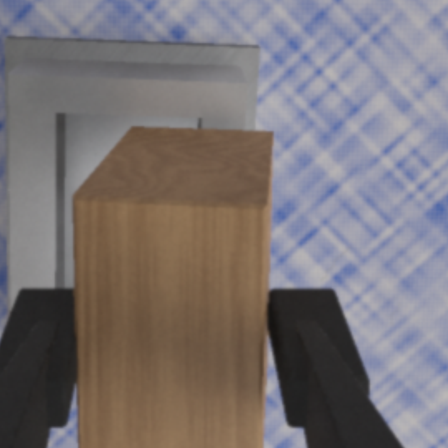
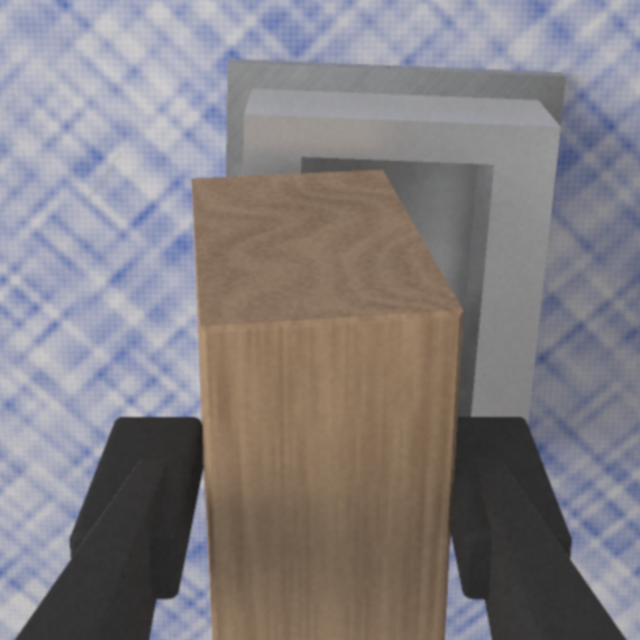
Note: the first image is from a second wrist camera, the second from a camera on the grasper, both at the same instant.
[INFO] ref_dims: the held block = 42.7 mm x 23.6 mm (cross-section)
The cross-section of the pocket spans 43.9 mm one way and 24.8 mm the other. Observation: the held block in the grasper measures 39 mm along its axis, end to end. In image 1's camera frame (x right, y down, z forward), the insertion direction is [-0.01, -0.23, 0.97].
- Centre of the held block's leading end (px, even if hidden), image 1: (201, 249)
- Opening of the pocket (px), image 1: (125, 235)
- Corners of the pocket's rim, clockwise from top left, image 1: (55, 112), (201, 118), (190, 349), (54, 345)
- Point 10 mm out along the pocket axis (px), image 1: (122, 260)
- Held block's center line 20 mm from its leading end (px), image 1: (186, 300)
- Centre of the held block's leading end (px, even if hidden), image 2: (288, 327)
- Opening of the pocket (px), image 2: (387, 317)
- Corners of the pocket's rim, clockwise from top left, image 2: (301, 156), (494, 164), (466, 463), (290, 456)
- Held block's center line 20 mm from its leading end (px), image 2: (308, 412)
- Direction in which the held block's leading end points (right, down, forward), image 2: [-0.14, -0.33, 0.93]
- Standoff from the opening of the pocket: 4 mm
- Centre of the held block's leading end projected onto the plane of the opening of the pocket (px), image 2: (290, 312)
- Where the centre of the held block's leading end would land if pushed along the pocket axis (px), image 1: (200, 238)
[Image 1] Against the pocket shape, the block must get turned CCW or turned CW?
CW
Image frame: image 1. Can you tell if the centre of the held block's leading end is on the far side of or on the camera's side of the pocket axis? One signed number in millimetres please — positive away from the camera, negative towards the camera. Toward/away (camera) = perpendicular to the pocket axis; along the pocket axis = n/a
0
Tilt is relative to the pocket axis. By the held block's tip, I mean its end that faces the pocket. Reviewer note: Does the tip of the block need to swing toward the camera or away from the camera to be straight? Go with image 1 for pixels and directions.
The tip needs to swing 3° toward the camera.
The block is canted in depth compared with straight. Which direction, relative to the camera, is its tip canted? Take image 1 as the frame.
Away from the camera
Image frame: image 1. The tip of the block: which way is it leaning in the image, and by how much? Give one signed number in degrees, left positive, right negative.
-8°
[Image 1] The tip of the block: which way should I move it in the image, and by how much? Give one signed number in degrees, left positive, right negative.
8°
